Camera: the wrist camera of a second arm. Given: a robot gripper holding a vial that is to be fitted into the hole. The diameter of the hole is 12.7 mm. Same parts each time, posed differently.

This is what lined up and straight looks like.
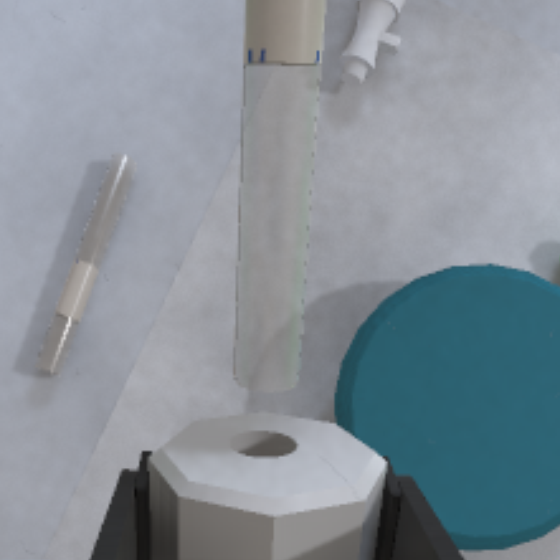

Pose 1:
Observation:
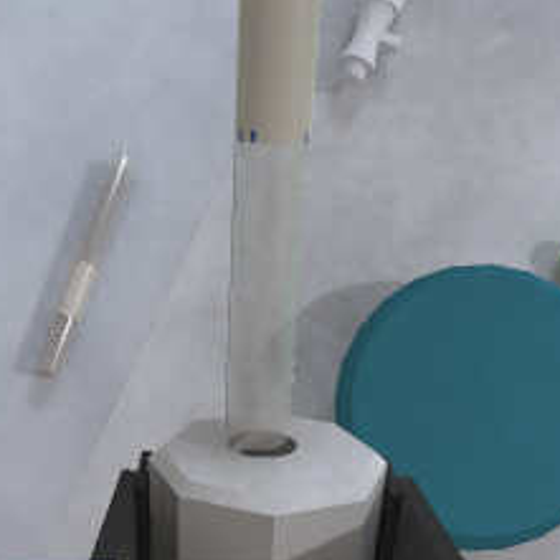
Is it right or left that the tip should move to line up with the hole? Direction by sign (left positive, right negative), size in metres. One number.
-0.0013

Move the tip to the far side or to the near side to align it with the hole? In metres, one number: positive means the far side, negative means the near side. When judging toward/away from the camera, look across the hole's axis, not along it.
0.0010

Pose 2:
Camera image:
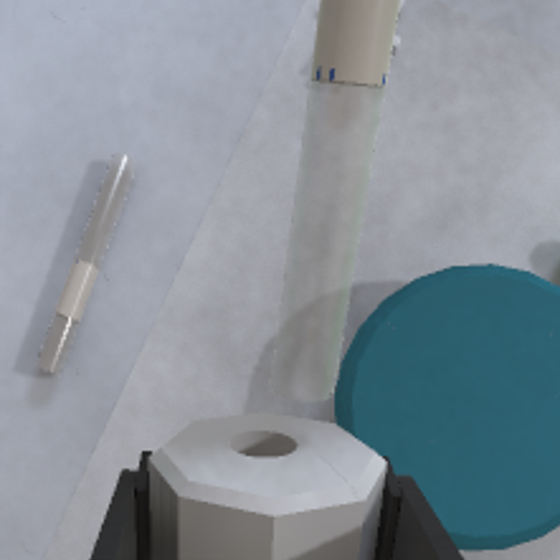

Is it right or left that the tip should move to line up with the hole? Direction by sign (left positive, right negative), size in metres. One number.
0.0063

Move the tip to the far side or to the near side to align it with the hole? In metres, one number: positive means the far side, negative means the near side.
-0.0022

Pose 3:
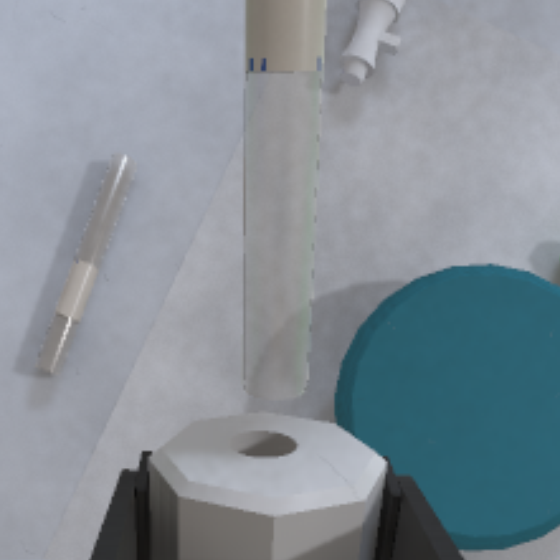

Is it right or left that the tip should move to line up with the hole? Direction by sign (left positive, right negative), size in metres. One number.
0.0017

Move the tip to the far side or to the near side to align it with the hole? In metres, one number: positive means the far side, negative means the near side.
0.0010

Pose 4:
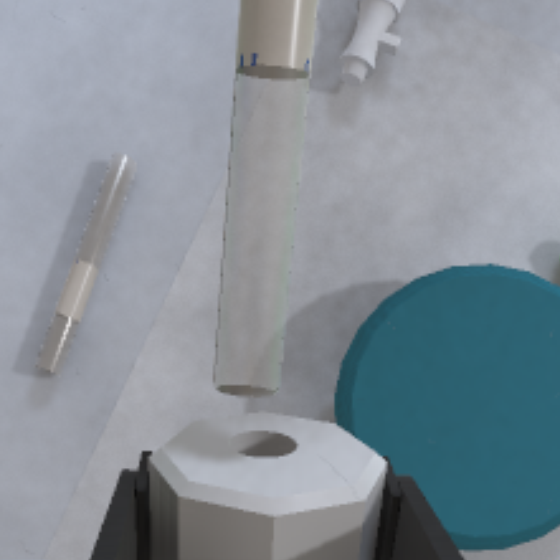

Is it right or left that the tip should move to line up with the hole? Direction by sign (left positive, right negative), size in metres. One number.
-0.0035

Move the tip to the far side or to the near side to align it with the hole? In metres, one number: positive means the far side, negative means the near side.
0.0032

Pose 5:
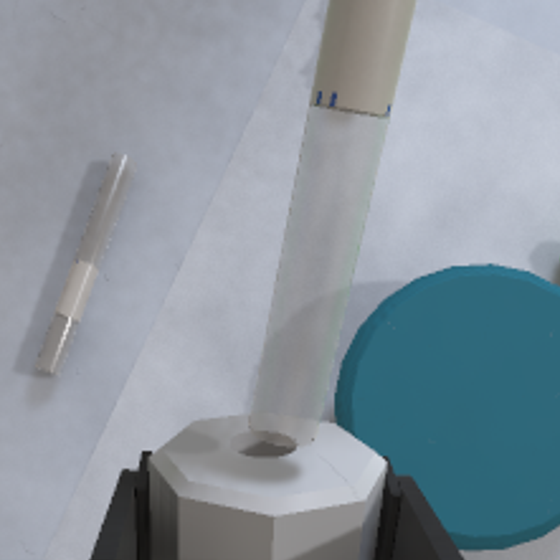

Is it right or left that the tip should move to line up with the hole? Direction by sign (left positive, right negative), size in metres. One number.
0.0032

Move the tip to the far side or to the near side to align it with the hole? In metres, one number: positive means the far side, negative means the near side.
0.0110

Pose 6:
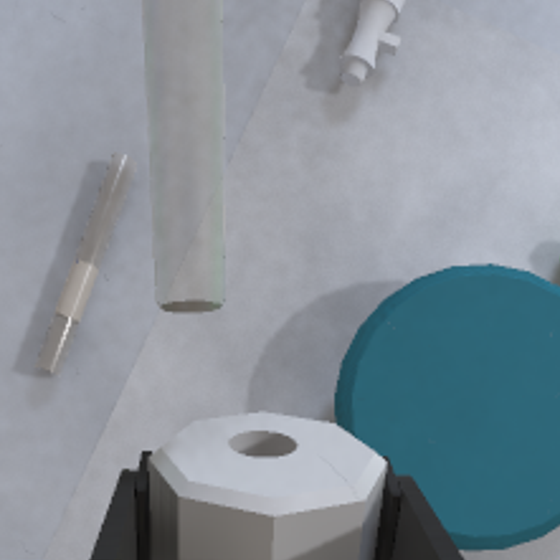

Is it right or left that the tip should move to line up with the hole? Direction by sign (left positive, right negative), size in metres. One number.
-0.0132

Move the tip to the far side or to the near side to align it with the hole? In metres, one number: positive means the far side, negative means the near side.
0.0033

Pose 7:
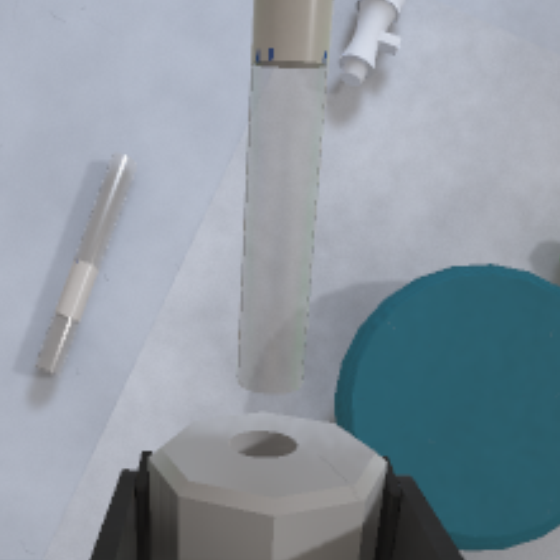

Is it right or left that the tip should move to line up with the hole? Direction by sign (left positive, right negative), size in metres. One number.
0.0006

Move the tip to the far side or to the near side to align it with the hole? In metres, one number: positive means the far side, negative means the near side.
0.0016
